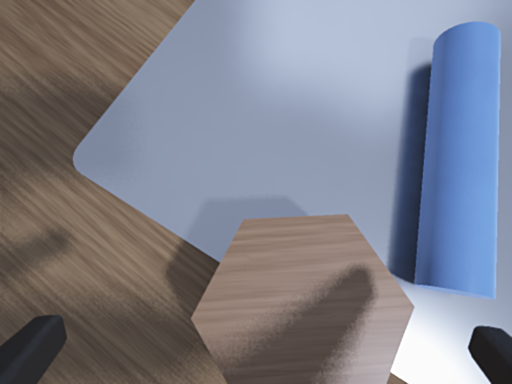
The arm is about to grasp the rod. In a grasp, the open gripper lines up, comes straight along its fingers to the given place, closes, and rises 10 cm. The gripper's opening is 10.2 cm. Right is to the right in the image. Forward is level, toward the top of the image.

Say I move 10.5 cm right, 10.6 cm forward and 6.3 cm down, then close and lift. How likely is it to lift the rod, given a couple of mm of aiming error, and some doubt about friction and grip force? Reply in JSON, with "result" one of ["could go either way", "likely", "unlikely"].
{"result": "likely"}
